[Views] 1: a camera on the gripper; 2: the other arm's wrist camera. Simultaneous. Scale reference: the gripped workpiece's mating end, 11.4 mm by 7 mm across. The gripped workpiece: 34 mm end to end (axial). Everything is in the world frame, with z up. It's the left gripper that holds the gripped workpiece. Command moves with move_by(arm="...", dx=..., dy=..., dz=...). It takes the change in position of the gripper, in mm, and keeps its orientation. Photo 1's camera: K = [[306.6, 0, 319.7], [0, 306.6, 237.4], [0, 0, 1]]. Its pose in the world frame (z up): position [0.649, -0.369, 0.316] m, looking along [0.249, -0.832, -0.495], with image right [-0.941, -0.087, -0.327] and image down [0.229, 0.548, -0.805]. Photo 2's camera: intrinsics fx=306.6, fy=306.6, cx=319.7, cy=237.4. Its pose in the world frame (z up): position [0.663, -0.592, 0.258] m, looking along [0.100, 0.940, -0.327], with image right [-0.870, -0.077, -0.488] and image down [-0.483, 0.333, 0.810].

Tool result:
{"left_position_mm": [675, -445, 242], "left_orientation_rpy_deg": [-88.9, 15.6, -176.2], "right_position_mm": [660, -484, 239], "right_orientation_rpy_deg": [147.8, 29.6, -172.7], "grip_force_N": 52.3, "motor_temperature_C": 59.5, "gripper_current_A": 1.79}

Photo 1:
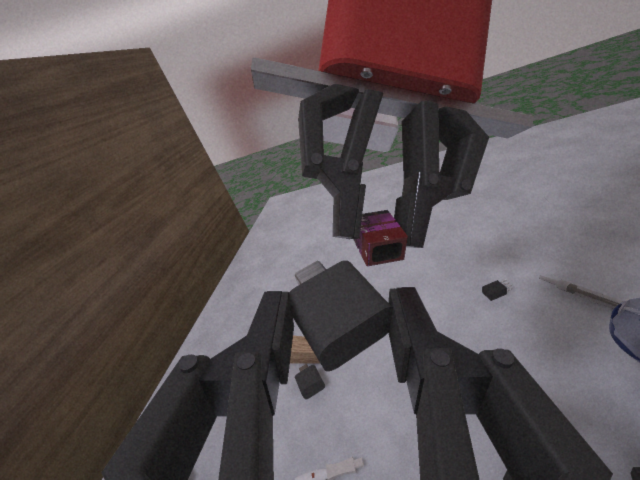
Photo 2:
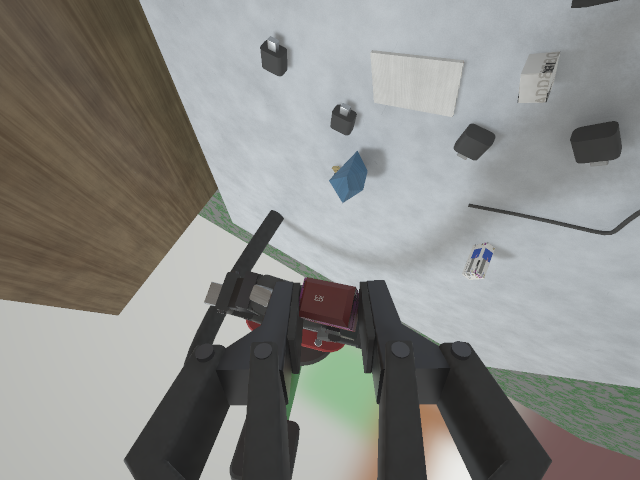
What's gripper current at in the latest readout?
1.79 A

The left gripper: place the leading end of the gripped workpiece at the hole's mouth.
move_by(arm="left", dx=-30, dy=-13, dz=-9)
